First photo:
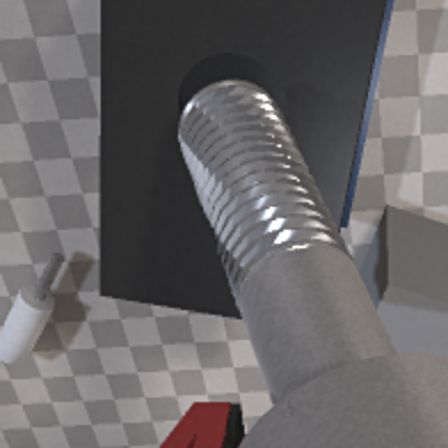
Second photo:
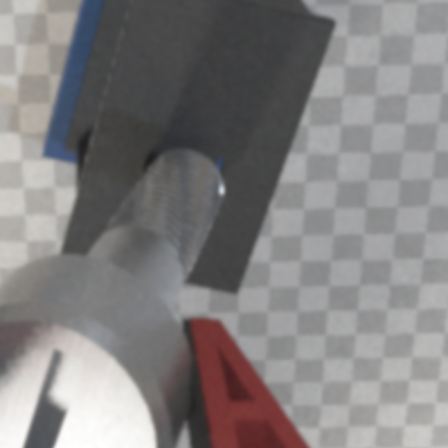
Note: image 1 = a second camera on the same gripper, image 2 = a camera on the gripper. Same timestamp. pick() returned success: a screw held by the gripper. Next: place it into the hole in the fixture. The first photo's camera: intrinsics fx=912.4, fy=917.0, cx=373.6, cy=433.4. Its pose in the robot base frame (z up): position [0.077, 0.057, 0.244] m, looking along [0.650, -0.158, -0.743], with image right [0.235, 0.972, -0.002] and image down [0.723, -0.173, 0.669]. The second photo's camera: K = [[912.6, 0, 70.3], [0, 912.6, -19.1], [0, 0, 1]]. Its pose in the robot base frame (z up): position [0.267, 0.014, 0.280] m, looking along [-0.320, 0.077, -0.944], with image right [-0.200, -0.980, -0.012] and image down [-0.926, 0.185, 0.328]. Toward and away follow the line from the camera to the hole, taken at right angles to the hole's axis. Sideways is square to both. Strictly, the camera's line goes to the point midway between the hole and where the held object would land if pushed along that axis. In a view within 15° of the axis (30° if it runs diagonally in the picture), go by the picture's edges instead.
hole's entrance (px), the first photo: (233, 108)
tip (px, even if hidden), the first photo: (229, 126)
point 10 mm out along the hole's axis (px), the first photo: (227, 131)
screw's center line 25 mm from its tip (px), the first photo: (262, 204)
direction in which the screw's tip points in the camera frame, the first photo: [-0.32, -0.74, 0.60]
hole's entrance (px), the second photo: (183, 171)
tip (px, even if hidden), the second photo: (185, 184)
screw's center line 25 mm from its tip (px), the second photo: (162, 224)
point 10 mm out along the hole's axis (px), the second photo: (187, 192)
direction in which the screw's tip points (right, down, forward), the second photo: [0.33, -0.16, 0.93]
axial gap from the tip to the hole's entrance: 7 mm
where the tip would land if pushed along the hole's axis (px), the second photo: (182, 169)
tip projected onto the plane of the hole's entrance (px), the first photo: (234, 111)
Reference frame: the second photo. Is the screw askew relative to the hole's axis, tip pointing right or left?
right
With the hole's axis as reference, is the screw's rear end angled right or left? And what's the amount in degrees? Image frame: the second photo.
16.0° left
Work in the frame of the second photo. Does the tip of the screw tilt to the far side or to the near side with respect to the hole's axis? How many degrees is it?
13.3° to the far side
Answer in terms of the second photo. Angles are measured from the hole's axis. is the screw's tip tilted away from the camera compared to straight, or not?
yes
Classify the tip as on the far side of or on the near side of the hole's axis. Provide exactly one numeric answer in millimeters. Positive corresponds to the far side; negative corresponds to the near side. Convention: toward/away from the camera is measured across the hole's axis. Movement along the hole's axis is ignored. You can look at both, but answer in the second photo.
0
